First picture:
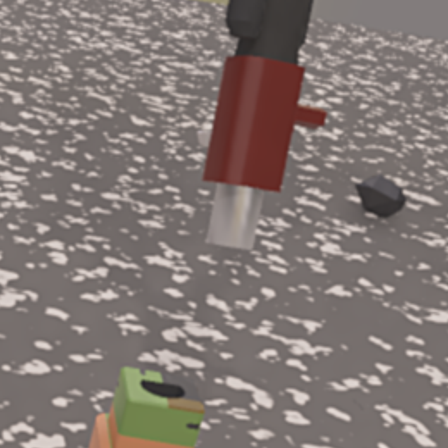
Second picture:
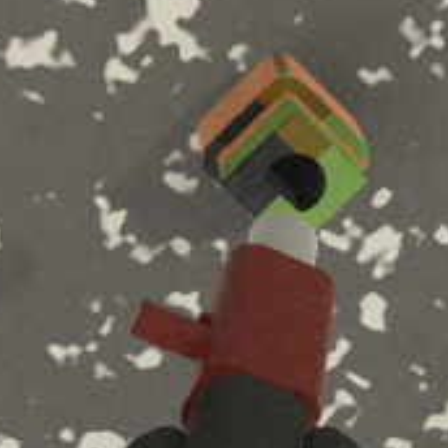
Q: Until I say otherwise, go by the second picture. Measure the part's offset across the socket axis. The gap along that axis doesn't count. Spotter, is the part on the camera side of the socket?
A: Yes

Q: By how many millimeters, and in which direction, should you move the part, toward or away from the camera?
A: 3 mm away from the camera

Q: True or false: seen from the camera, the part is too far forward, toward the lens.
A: True

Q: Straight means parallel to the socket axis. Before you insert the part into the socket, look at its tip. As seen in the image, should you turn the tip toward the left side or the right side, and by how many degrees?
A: The left side, 14 degrees

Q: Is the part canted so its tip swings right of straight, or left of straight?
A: Right

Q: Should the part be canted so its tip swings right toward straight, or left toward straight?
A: Left

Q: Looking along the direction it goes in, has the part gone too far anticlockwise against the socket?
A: Yes

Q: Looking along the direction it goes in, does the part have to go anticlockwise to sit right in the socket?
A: No

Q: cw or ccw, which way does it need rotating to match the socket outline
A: cw

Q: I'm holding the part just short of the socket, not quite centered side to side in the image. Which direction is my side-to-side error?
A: Leftward.

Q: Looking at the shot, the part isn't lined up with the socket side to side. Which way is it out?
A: Left

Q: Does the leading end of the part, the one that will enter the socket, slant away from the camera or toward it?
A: toward

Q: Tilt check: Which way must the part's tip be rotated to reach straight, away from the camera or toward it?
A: The tip must be rotated 9° away from the camera.

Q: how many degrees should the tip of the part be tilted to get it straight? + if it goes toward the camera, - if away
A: -9°
